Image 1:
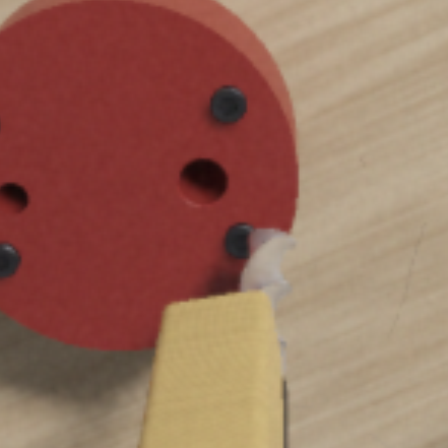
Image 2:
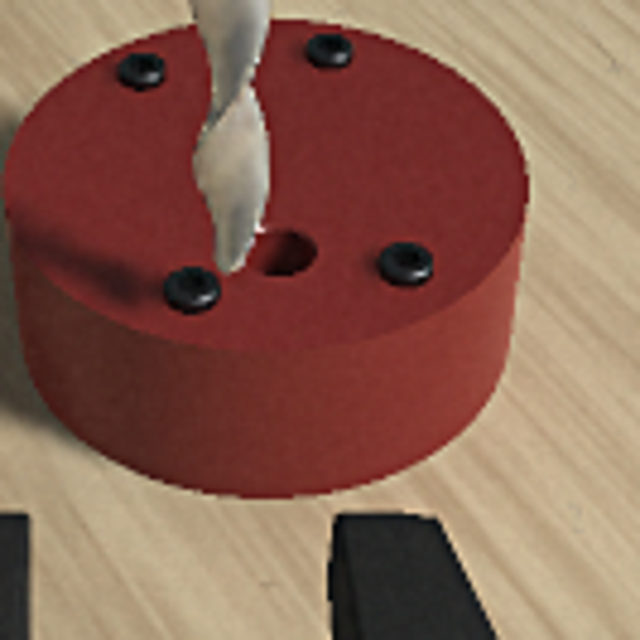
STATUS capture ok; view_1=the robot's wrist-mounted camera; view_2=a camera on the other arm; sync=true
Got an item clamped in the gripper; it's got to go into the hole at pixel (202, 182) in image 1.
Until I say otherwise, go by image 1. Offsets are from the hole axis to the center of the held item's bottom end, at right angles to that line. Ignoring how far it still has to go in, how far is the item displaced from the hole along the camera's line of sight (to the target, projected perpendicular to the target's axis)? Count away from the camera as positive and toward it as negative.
+5.2 mm
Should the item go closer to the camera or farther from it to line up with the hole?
Closer
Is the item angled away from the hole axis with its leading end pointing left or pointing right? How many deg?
Right, 2.8°
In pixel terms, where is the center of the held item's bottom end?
(273,239)
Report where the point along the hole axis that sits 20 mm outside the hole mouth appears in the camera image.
(196,222)
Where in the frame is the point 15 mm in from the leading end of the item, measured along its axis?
(268,272)
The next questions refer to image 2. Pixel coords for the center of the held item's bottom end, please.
(232,249)
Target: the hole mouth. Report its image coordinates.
(278,250)
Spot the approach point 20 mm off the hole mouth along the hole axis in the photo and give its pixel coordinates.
(279,111)
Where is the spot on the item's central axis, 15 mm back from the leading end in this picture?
(231,133)
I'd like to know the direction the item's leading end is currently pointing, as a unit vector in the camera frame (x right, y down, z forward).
[0.04, 0.71, 0.70]
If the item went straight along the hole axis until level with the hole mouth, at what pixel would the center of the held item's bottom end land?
(232,326)
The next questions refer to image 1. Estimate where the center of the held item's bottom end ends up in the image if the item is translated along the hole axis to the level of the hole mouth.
(273,216)
